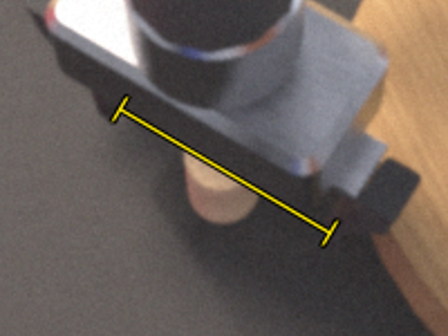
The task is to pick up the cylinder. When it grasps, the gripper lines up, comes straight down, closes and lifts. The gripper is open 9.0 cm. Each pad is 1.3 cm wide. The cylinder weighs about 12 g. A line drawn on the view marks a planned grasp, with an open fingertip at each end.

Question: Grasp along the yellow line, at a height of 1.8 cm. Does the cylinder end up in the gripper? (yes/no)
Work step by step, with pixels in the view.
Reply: Open fingertips: (120, 109) and (329, 233)
Way in: clear.
The fingers overlap it by 1.9 cm from their tips.
Width at the pads: 2.5 cm
Once gripped, the pads press on it head-on.
Weight: about 12 g
Center of mass: (222, 172), 0.1 cm horizontally from the middle of where it's gripped
The pads can hold that.
Answer: yes
